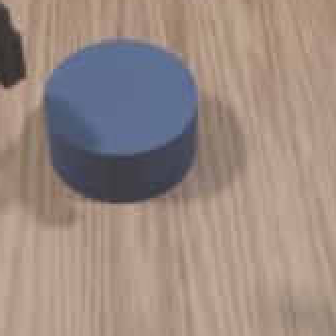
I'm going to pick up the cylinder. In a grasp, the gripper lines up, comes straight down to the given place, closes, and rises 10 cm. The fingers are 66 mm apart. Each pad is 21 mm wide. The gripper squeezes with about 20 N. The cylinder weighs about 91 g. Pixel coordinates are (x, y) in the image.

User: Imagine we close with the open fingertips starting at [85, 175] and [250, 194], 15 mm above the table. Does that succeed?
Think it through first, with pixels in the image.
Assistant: Way in: a finger hits the cylinder at [87, 129].
Answer: No
